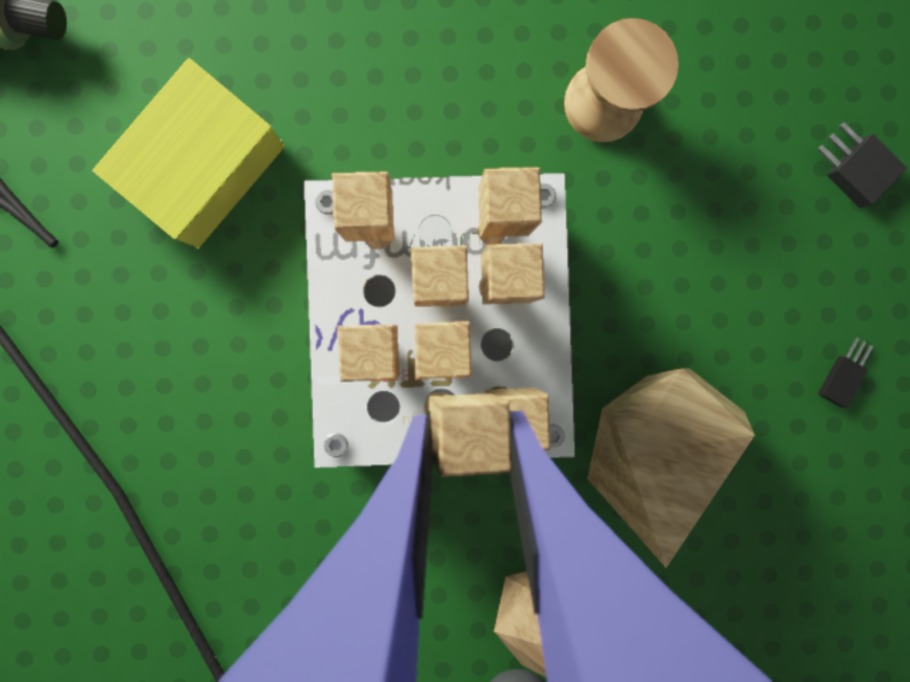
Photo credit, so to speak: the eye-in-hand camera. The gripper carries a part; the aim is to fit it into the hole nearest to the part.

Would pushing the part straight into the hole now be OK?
Not yet. Tilt the part's rear end 4 deg to the left, pivoting on its leading end. Shift the part 1 mm to the right. Then push it straight in.
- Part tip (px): (439, 408)
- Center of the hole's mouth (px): (441, 404)
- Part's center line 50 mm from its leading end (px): (469, 433)
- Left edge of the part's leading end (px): (423, 408)
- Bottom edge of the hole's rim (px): (441, 421)
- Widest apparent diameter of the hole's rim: 33 px
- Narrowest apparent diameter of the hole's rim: 33 px
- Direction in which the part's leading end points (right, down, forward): [-0.10, 0.04, 0.99]
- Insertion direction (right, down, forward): [-0.03, 0.00, 1.00]
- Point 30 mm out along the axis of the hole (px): (444, 420)

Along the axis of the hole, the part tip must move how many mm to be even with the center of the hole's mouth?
Can't tell exactly from nearly end-on: probably 0 to 17 mm. A side view would settle it.
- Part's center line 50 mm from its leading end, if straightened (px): (445, 444)
